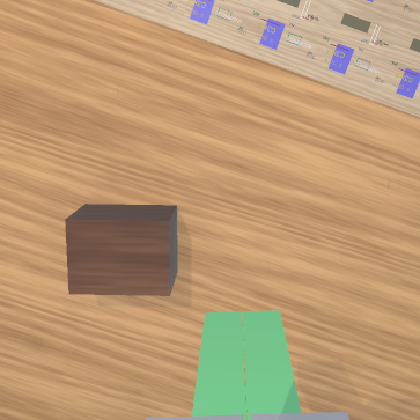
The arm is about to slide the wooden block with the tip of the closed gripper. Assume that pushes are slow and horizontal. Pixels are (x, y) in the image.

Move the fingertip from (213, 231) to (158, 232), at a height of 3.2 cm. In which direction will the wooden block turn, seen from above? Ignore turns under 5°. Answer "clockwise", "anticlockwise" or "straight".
anticlockwise

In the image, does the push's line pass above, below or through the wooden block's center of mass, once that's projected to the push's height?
Above it

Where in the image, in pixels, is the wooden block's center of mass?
(125, 247)

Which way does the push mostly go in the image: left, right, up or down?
left
